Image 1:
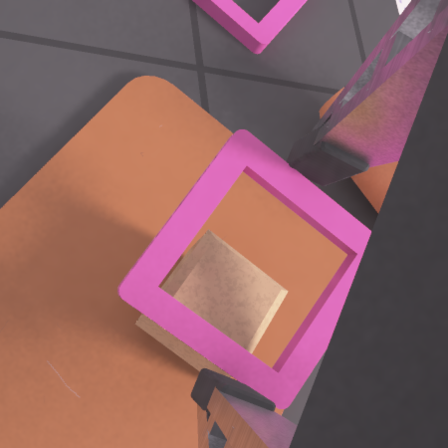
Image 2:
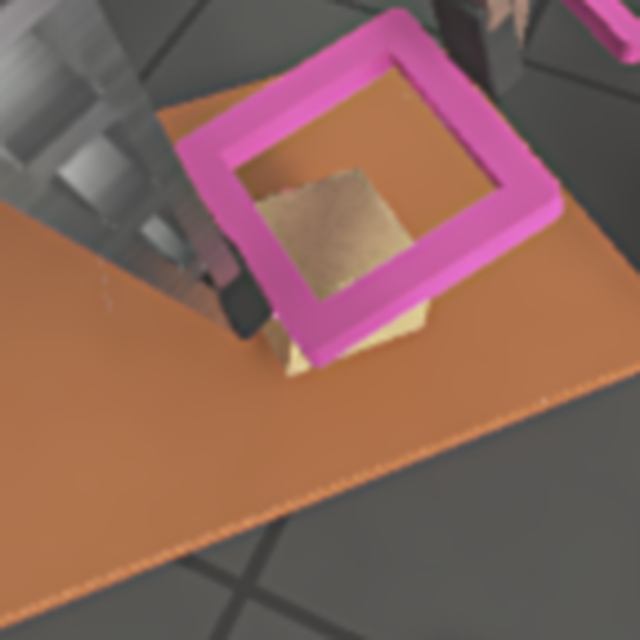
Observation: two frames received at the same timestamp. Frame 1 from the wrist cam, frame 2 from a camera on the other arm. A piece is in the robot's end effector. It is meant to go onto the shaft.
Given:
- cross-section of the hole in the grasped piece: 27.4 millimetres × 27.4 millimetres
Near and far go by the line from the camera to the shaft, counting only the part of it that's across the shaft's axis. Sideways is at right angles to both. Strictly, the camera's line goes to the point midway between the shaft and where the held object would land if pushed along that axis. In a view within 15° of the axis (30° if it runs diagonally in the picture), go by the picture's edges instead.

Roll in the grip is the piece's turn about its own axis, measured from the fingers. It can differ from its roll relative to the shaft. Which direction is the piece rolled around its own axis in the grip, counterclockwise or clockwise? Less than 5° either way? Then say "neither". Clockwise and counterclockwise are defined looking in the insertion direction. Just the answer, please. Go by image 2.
Clockwise
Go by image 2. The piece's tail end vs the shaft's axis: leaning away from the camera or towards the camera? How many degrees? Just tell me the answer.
Towards, 15°
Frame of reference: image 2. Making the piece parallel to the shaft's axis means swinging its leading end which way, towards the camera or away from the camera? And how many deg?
Towards, 15°
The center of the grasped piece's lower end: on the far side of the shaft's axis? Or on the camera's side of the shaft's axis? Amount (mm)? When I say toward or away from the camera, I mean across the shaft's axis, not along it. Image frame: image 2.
Far side, 2 mm
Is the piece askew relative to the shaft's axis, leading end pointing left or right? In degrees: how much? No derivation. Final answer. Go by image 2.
Right, 16°
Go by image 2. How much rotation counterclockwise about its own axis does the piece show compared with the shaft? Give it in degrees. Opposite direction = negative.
+2
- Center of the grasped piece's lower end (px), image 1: [255, 269]
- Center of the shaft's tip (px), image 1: [228, 295]
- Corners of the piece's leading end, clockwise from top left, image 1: [234, 130], [381, 249], [276, 408], [113, 292]
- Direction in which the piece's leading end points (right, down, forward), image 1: [-0.28, 0.04, 0.96]
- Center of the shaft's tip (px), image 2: [330, 230]
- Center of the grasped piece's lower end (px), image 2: [362, 186]
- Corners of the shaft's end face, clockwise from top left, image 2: [245, 205], [355, 170], [417, 257], [302, 297]
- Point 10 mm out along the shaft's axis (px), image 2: [337, 181]
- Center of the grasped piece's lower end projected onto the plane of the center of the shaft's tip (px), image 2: [356, 224]
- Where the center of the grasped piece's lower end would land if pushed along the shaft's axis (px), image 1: [239, 282]
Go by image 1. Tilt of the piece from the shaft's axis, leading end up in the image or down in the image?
Up
